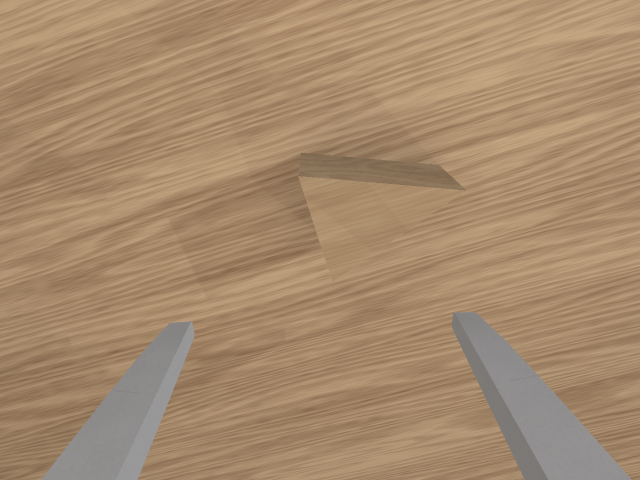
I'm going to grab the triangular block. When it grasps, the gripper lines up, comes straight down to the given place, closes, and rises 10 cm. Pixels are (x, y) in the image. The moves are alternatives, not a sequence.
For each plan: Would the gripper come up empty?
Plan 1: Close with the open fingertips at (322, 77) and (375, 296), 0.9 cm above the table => No
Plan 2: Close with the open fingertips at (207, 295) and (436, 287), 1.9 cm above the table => Yes
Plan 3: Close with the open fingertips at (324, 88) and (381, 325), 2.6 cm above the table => No
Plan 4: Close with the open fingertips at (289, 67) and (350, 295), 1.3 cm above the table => No
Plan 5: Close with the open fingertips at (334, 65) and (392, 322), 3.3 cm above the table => Yes
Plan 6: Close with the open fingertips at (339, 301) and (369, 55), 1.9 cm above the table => No
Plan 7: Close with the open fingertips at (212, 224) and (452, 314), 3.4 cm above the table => Yes
